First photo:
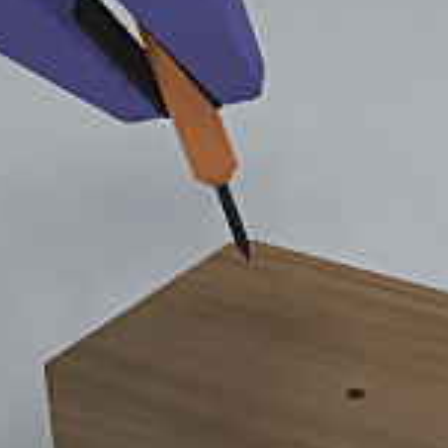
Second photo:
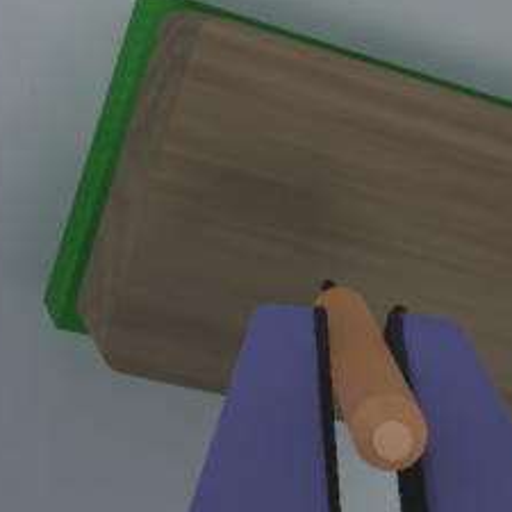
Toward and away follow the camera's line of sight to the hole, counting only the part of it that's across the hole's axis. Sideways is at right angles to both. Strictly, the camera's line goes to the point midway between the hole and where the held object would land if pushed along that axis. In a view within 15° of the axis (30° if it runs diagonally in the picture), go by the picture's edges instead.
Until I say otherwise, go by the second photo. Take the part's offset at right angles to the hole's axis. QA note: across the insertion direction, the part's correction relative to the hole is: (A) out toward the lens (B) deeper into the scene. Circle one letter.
B
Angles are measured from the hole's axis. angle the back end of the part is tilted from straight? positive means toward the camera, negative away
+16°
